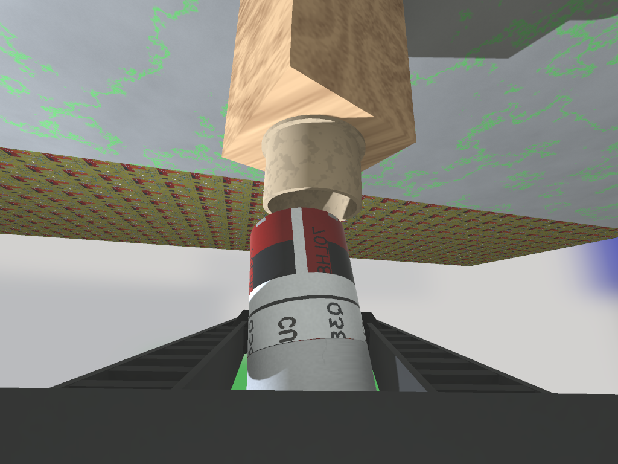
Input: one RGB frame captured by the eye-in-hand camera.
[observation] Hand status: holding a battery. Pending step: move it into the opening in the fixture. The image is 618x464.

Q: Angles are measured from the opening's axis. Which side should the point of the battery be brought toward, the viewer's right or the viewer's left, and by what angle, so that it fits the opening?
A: The viewer's right, 6.2°

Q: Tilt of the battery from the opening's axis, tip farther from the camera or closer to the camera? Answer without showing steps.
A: farther

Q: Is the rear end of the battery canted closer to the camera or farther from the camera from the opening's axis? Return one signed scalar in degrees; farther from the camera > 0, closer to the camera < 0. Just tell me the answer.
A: -18.5

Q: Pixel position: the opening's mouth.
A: (312, 208)

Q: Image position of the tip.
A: (297, 236)

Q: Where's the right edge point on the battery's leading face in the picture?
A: (343, 233)

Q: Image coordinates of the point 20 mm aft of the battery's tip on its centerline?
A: (302, 288)

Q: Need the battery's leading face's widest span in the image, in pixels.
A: 93

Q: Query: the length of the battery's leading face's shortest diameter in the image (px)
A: 52

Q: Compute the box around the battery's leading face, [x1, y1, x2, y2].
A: [250, 206, 343, 259]

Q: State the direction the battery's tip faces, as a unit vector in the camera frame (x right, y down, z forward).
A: [-0.11, -0.83, 0.55]

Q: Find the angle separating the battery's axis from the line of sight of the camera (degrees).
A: 56.2

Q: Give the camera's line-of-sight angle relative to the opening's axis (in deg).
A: 68.9

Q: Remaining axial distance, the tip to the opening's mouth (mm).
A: 12 mm

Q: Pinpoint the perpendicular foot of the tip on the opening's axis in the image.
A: (311, 238)

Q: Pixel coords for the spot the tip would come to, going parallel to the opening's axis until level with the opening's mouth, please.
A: (298, 206)

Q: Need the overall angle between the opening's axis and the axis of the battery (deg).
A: 19.5
